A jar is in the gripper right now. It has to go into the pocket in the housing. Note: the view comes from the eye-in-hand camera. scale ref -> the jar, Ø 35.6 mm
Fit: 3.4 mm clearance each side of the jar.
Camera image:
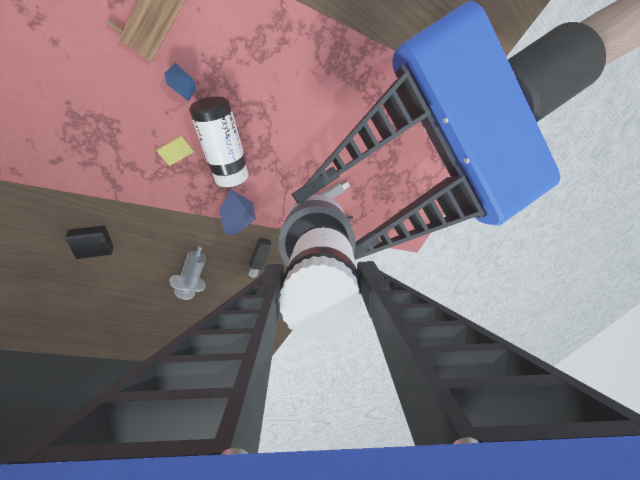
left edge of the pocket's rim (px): (285, 247)
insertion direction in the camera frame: [-0.02, -0.26, 0.97]
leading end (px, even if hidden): (323, 252)
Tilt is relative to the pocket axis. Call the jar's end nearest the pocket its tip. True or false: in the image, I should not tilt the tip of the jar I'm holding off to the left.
False
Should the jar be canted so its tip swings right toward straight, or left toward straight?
Left
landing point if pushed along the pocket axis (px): (322, 246)
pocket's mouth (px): (317, 244)
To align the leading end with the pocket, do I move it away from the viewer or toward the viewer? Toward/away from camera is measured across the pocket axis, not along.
toward
